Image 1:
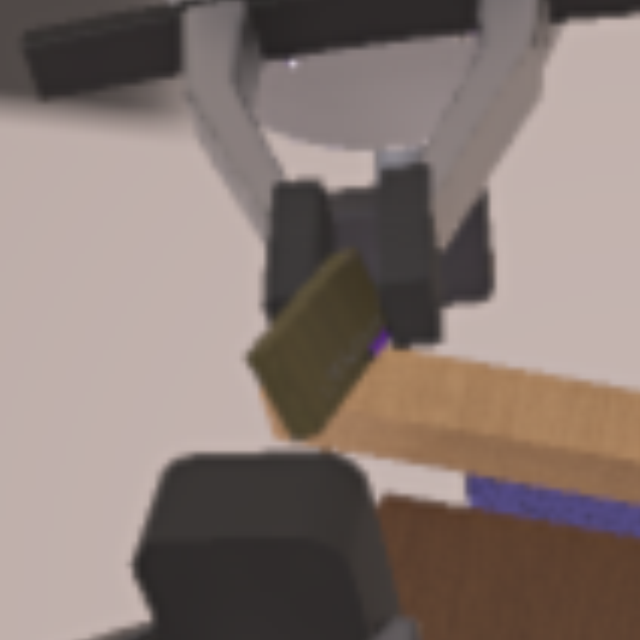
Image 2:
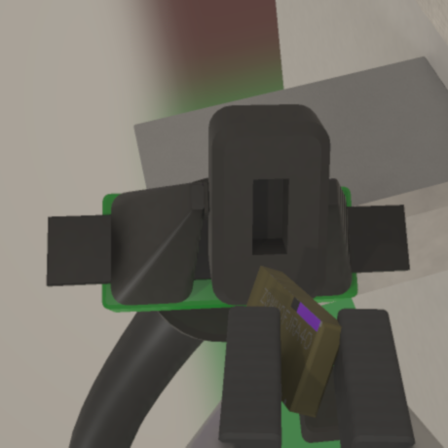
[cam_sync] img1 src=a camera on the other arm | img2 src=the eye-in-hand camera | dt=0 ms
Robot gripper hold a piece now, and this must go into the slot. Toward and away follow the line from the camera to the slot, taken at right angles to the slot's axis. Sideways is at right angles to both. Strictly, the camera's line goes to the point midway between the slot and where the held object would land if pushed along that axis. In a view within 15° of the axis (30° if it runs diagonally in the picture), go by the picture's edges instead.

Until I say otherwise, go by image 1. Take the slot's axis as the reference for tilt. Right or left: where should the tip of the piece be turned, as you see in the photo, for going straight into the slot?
right
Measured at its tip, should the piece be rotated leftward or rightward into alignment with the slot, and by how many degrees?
Rightward, 13.7°
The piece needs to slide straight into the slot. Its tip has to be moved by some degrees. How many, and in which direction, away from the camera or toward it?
5.2 degrees, away from the camera.
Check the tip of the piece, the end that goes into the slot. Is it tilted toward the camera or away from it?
Toward the camera
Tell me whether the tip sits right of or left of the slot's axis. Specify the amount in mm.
Left, 8 mm
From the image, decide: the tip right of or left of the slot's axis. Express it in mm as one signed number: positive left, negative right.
8
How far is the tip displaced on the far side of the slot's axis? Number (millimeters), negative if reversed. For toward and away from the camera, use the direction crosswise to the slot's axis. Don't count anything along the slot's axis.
-4
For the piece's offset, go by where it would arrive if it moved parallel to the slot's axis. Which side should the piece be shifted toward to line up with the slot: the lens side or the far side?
the far side
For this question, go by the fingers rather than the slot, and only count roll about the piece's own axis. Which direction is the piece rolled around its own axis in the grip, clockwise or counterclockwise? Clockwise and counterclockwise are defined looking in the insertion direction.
Clockwise
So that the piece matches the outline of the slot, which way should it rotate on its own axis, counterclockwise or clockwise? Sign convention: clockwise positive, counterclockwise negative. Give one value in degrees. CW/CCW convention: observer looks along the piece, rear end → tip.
-21.8
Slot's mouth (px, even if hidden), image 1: (294, 568)
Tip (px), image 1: (279, 398)
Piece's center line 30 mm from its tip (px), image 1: (360, 296)
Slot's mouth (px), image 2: (270, 217)
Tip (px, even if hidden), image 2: (257, 303)
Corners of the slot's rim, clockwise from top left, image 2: (253, 179), (289, 178), (287, 253), (252, 255)
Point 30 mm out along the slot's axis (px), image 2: (291, 283)
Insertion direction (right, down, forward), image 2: [-0.13, -0.26, 0.96]
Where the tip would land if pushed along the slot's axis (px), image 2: (245, 247)
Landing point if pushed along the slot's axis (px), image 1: (241, 531)
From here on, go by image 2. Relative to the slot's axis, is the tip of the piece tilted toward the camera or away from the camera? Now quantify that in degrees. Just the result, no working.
Away, 7.2°
